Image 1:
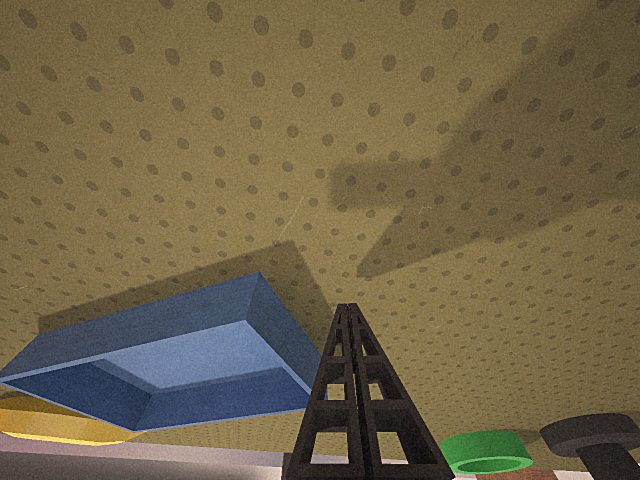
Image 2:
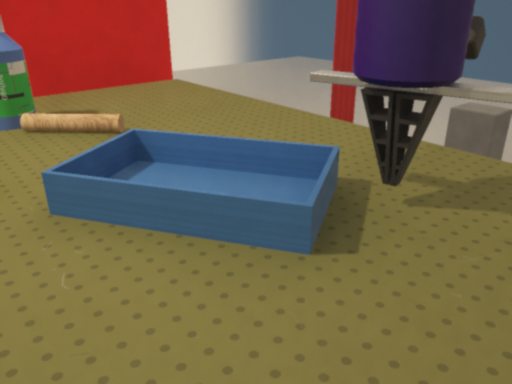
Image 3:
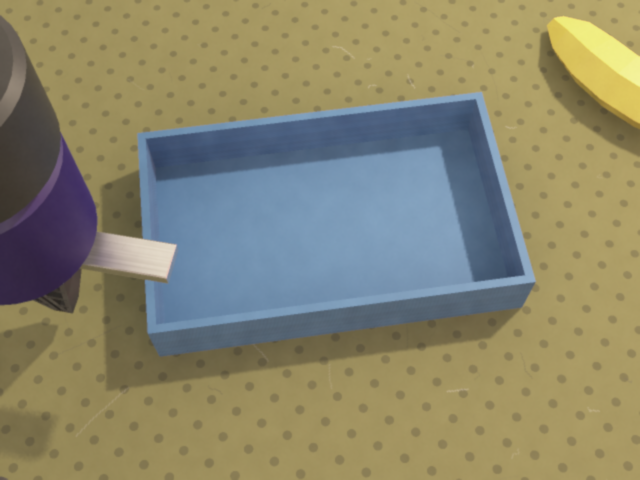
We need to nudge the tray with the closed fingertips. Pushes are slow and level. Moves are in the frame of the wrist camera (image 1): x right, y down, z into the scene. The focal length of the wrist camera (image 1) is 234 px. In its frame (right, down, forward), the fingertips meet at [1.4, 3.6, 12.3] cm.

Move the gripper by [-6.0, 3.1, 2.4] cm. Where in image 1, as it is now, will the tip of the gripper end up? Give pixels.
[247, 347]

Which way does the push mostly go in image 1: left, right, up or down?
left

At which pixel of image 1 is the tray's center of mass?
[186, 362]

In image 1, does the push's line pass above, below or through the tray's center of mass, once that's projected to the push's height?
Through it

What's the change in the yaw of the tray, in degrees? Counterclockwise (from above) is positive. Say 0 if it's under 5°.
0

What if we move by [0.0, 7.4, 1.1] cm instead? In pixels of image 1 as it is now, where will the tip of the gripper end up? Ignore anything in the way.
[344, 432]

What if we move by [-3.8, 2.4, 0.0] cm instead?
[273, 353]

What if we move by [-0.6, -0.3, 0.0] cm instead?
[336, 302]

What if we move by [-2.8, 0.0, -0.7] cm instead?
[291, 313]

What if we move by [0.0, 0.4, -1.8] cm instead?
[351, 329]

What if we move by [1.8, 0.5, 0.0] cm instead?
[381, 317]
